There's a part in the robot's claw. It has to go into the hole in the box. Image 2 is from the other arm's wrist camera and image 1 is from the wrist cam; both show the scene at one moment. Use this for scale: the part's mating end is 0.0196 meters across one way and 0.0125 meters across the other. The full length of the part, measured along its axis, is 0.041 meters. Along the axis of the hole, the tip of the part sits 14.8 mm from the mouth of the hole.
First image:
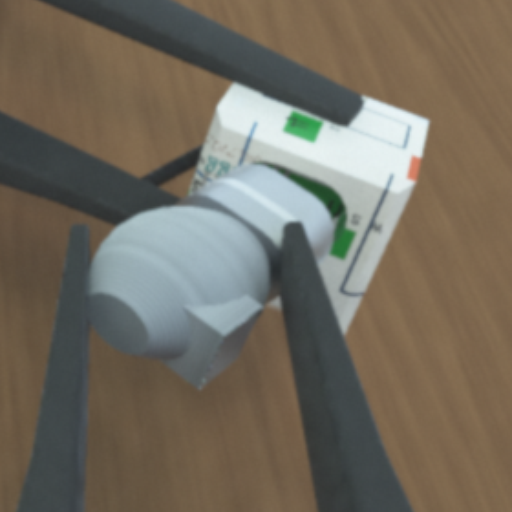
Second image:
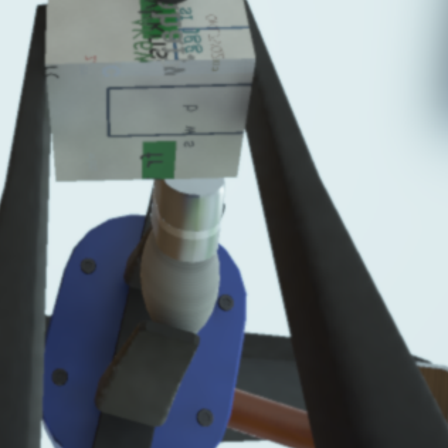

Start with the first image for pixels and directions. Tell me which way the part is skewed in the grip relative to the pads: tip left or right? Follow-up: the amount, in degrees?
right, 35°
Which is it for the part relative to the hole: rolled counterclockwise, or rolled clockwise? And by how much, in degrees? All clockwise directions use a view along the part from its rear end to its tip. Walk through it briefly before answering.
Across its tip, its midline runs from (229, 182) to (329, 247)
Matched to the hole, that would run from (228, 185) to (330, 244)
So it's rolled about 4° clockwise
Answer: clockwise, 4°
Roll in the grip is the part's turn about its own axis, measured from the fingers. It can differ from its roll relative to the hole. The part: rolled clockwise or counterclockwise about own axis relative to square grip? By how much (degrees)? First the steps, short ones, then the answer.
Across its tip, its midline runs from (229, 182) to (329, 247)
Square in the fingers, that would run from (225, 201) to (334, 228)
So it's rolled about 21° clockwise
Answer: clockwise, 21°
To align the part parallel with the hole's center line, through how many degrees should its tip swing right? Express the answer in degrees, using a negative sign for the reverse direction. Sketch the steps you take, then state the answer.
Tip at (278, 214)
30 mm back along its center line: (167, 289)
If it were straight, that would be at (235, 310)
The difference has a component of 71.2 px left
At about 7.79 px/mm, that's 71.2 / 7.79 = 9.1 mm
Its rear end leans asin(9.1 / 30) = 18° that way, so its tip points right
Answer: -18
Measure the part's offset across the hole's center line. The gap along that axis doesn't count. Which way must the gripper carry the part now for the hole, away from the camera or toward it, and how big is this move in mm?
Away from the camera, 5.7 mm.
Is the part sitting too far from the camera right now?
No
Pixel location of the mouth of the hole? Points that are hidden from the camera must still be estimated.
(285, 207)
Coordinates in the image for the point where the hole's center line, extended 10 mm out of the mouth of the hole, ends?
(273, 233)
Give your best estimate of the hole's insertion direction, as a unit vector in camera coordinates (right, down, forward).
[0.31, -0.47, 0.83]
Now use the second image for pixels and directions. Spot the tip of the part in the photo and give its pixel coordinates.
(190, 166)
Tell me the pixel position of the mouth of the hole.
(163, 116)
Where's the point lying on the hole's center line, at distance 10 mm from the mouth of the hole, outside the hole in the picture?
(161, 150)
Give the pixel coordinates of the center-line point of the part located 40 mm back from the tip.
(174, 321)
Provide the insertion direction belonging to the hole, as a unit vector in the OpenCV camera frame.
[-0.04, -0.71, -0.70]
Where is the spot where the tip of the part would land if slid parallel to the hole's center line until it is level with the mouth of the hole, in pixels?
(194, 116)
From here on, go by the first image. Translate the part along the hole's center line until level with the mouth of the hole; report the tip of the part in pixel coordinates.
(295, 176)
